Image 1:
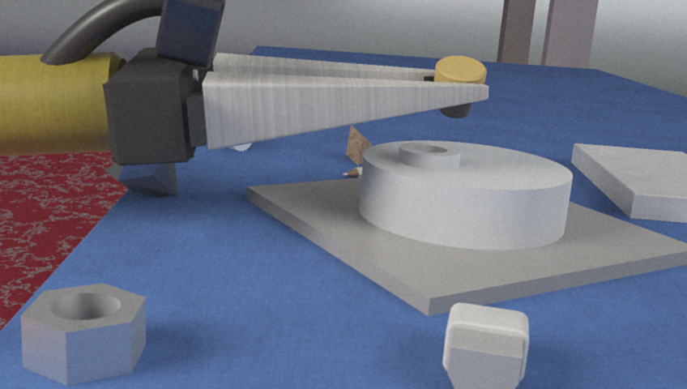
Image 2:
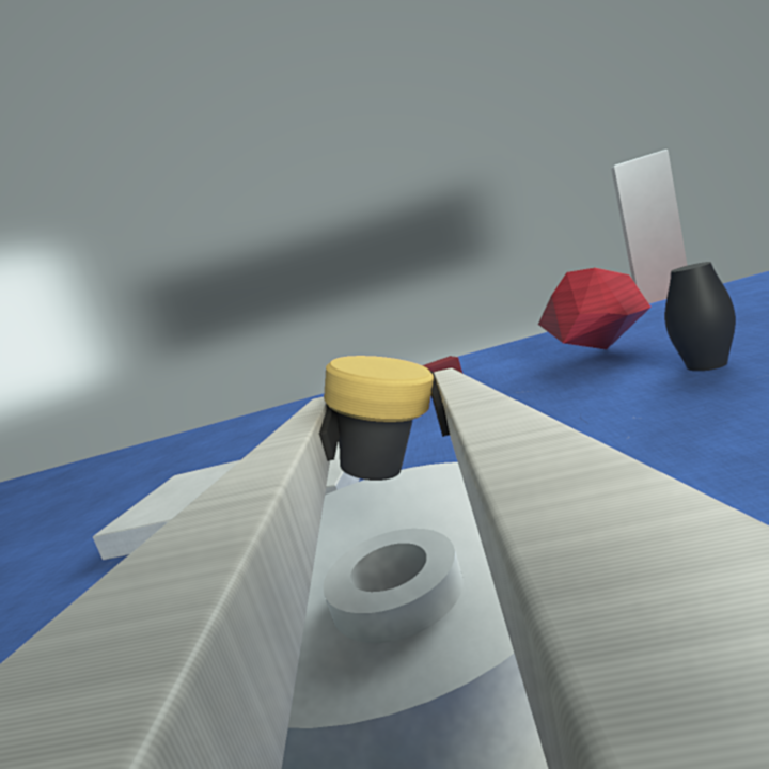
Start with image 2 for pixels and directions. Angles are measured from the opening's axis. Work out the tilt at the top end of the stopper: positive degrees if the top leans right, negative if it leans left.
+21°
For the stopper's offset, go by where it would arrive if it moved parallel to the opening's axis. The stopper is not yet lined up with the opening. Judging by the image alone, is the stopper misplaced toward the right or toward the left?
Toward the right
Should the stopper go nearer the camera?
Yes
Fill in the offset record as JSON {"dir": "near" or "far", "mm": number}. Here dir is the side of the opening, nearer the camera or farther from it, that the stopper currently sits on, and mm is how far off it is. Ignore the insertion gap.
{"dir": "far", "mm": 9.3}
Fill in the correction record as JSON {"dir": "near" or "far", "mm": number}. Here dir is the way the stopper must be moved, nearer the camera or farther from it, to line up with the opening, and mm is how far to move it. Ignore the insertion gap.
{"dir": "near", "mm": 9.3}
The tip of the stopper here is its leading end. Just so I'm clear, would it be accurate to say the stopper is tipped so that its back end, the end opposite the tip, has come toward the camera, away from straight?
Yes
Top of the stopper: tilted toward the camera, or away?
Toward
